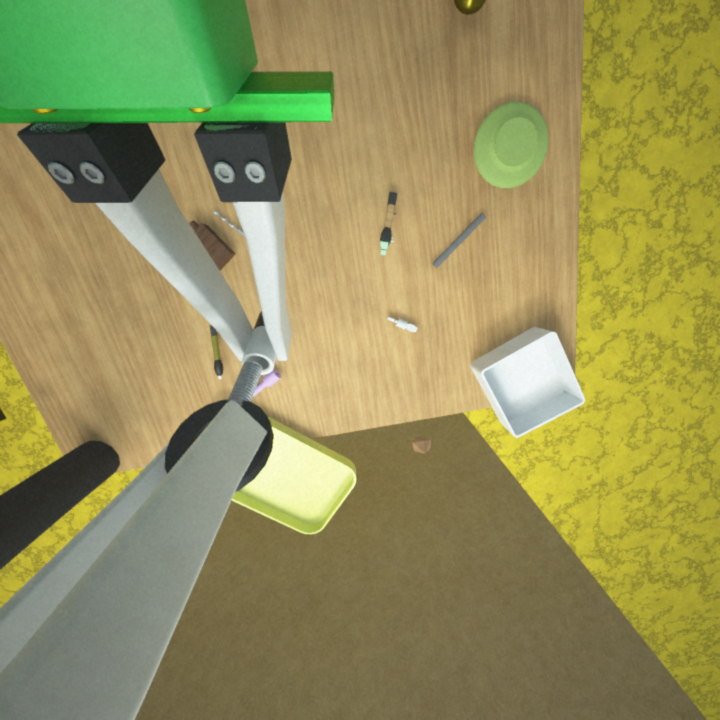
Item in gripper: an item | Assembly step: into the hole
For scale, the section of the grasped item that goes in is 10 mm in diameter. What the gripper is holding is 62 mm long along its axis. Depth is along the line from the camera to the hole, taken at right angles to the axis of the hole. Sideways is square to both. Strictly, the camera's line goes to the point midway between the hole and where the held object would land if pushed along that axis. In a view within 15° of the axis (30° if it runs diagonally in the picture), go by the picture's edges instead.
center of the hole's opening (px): (257,364)
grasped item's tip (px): (253,366)
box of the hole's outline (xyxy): [246, 356, 268, 371]
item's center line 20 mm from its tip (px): (239,399)
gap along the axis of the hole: 1.7 mm
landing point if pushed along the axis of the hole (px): (253,364)
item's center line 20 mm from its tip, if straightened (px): (242,398)

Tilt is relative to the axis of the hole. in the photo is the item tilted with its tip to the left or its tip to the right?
right

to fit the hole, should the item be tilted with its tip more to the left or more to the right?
left

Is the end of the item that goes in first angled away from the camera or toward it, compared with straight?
toward

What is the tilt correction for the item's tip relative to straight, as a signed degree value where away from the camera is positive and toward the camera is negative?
+4°
